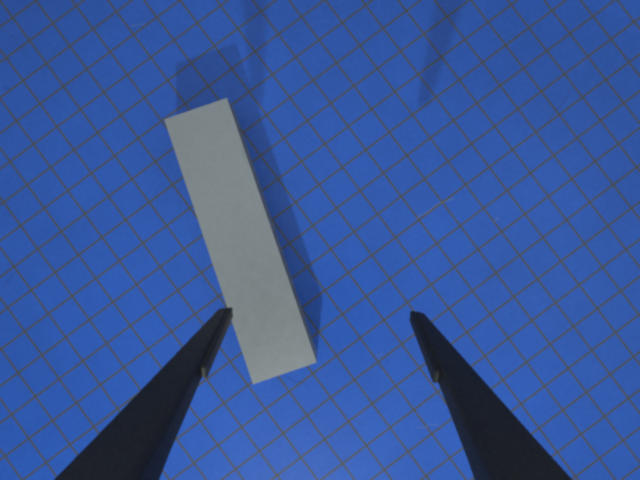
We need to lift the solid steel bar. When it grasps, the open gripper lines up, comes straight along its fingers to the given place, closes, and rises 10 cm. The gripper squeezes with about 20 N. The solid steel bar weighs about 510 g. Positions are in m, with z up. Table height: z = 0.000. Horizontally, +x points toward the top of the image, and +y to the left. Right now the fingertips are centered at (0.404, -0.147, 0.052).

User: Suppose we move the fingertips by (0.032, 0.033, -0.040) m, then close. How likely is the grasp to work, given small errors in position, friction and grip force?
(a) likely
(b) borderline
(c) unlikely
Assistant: b

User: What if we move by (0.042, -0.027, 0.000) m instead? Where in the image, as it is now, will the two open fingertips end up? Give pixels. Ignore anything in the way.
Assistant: (307, 197) and (483, 200)

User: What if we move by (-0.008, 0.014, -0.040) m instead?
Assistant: (220, 315) and (360, 318)

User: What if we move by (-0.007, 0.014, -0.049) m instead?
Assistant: (226, 311) and (360, 314)

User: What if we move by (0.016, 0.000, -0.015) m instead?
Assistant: (241, 266) and (401, 269)
